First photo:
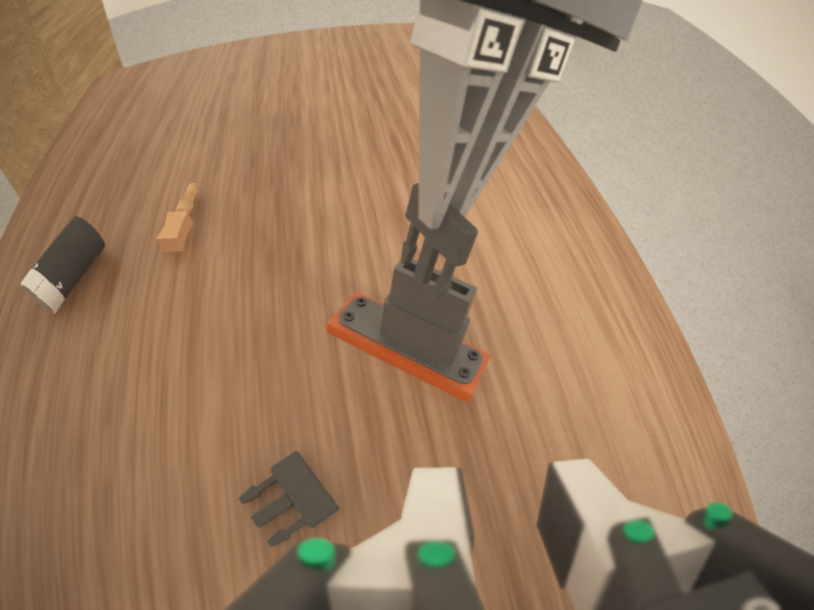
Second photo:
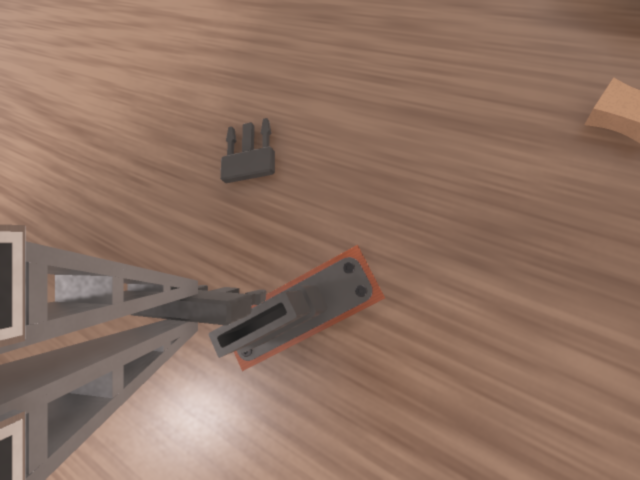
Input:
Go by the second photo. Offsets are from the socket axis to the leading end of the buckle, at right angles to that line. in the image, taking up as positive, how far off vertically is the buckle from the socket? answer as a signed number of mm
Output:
+13.8 mm

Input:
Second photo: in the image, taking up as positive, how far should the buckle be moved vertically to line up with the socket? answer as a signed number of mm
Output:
-13.8 mm

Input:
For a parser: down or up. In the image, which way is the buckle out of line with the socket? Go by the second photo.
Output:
up

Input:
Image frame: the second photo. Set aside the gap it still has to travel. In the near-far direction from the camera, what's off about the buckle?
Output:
It's too far from the camera.

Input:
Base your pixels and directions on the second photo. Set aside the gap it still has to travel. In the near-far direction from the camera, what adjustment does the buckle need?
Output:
Move it nearer the camera.

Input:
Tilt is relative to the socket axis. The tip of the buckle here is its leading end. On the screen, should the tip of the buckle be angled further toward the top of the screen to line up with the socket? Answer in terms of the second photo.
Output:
No

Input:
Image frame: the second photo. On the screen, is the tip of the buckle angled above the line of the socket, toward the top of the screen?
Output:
Yes

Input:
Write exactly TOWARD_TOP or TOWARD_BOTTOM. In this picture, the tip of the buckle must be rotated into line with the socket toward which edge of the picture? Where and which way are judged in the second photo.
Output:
TOWARD_BOTTOM

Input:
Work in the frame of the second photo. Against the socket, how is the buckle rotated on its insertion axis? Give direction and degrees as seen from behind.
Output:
Clockwise 31°

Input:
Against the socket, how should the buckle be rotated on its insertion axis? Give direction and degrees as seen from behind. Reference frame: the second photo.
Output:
Anticlockwise 31°

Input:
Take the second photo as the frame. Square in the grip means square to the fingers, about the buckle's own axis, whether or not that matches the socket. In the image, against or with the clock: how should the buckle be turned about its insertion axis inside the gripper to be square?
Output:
against the clock

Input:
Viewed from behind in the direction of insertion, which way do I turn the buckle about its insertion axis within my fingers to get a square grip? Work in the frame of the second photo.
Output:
Anticlockwise
